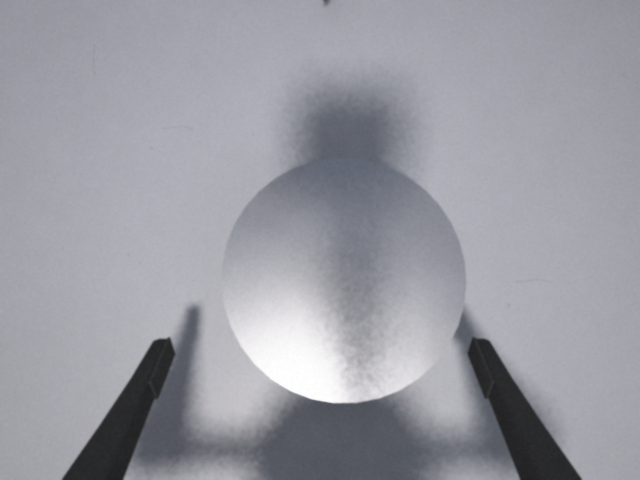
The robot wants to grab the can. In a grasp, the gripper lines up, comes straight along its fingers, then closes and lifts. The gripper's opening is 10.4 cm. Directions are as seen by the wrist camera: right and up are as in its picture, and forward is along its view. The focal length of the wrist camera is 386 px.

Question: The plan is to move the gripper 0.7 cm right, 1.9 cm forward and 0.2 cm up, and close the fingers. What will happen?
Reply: It's held firmly, and lifts cleanly.

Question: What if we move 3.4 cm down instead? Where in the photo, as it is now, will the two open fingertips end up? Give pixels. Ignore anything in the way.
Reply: (173, 441) and (469, 441)

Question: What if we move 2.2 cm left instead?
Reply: (110, 345) and (406, 345)
